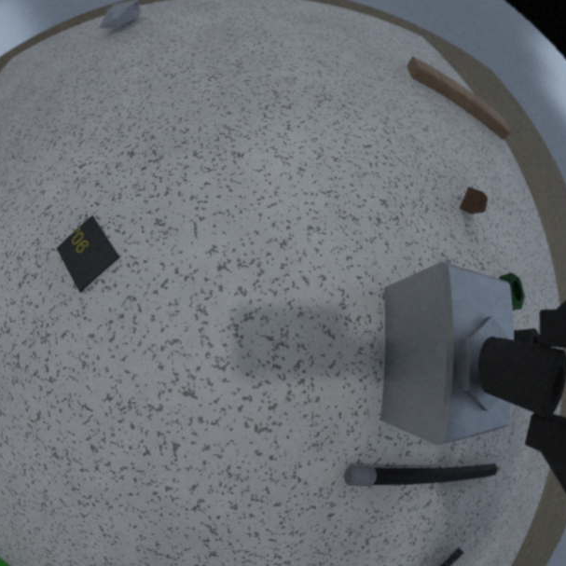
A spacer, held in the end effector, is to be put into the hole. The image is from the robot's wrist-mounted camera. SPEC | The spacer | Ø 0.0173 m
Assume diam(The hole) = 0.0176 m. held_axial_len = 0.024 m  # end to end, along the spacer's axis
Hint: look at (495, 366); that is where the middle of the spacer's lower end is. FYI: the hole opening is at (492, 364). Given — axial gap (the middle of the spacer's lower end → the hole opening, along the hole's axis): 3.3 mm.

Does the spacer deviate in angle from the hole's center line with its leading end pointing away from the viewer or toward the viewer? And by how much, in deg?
Toward, 2°
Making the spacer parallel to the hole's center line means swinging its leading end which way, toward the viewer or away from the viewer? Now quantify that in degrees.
Away, 2°
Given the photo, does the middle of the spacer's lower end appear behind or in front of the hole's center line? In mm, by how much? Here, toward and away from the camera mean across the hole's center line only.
In front, 3.3 mm
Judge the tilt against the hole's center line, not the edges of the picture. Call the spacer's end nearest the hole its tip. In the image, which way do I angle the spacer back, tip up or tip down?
Tip down
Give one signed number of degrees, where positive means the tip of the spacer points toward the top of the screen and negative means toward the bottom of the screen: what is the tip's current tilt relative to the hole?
10
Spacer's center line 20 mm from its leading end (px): (547, 381)
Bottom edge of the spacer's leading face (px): (489, 393)
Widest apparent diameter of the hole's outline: 55 px
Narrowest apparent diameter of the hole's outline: 27 px
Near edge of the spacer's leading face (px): (481, 365)
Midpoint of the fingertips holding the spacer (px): (540, 378)
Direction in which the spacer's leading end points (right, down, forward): [-0.05, -0.12, 0.99]
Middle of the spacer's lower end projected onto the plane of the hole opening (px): (487, 365)
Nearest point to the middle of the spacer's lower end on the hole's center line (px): (500, 364)
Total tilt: 10°
